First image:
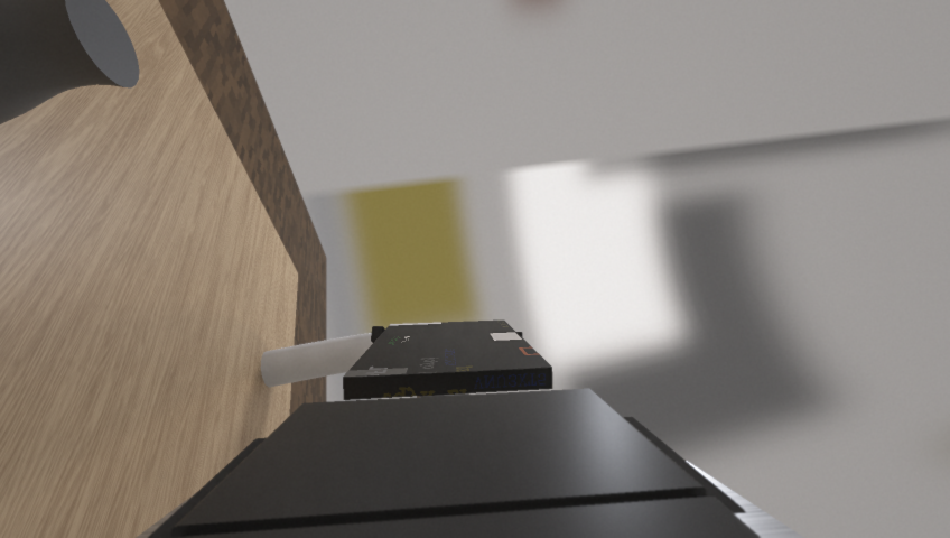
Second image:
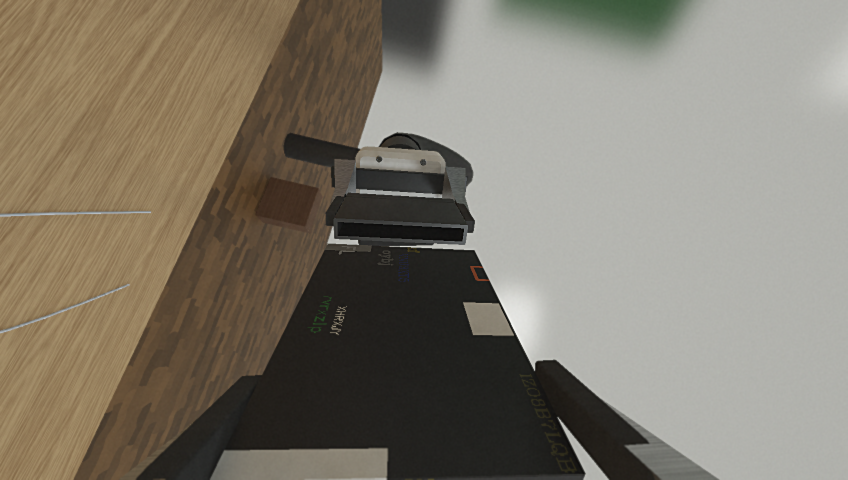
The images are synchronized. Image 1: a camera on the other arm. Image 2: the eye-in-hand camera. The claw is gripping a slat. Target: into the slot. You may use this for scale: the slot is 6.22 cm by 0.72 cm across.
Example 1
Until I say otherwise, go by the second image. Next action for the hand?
It's lined up and straight, so slide it straight in.

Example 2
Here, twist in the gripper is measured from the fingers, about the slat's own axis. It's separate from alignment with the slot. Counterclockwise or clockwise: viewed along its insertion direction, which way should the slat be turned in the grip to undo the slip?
It should be turned counterclockwise in the grip.
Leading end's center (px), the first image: (450, 383)
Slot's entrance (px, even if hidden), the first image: (451, 419)
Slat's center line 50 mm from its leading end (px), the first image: (448, 345)
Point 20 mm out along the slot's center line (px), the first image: (450, 389)
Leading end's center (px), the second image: (402, 253)
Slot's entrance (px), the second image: (401, 232)
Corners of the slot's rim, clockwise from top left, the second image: (337, 221), (464, 228), (462, 241), (337, 235)
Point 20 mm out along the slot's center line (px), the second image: (402, 249)
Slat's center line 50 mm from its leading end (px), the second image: (403, 330)
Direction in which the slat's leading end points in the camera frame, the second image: [-0.07, -0.40, 0.92]
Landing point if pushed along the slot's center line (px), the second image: (401, 232)
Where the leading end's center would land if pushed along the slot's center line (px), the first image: (451, 419)

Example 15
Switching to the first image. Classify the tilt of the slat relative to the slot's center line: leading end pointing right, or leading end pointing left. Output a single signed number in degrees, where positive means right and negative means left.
0
